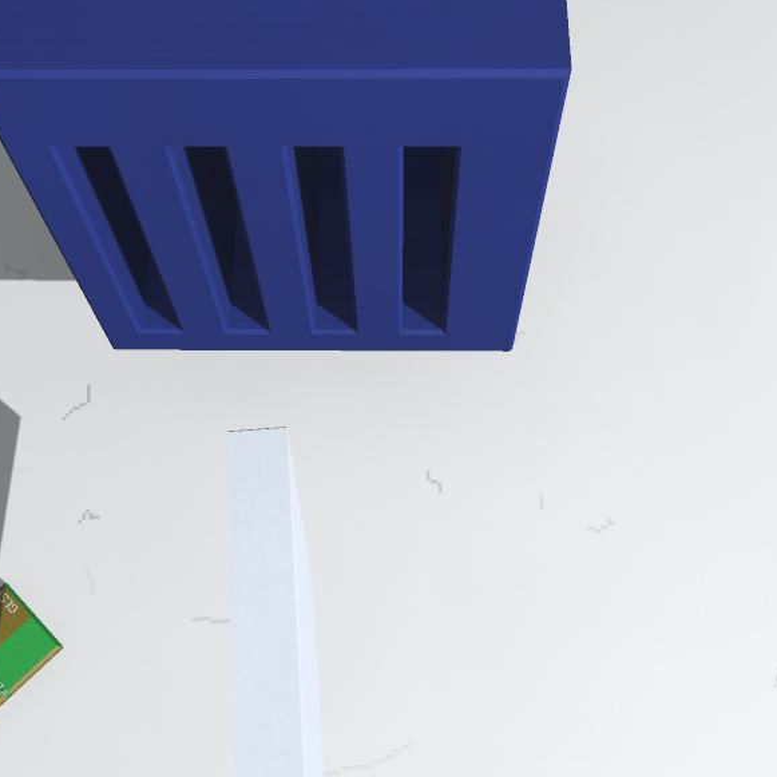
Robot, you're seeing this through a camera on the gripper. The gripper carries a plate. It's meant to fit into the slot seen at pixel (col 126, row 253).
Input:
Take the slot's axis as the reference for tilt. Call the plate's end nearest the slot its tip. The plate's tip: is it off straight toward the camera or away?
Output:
Away, by 5.4°.
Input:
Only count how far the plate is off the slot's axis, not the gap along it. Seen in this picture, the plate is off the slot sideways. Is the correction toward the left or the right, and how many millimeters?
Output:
Toward the left, 22.9 mm
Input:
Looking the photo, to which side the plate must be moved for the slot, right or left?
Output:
Left
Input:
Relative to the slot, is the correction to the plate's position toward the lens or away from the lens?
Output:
Away from the lens
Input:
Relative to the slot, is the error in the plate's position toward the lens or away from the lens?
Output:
Toward the lens
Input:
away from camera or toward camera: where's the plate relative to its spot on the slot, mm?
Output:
toward camera, 14.0 mm
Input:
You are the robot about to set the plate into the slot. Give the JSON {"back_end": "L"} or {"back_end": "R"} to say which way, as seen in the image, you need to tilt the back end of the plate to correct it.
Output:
{"back_end": "L"}
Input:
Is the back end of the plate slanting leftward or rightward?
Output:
It slants rightward.
